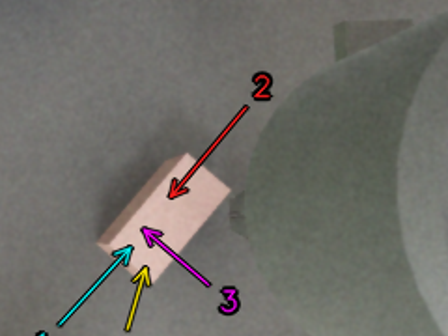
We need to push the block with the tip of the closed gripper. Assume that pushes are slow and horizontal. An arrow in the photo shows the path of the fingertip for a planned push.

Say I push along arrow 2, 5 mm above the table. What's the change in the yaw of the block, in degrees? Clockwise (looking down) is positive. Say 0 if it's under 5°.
0
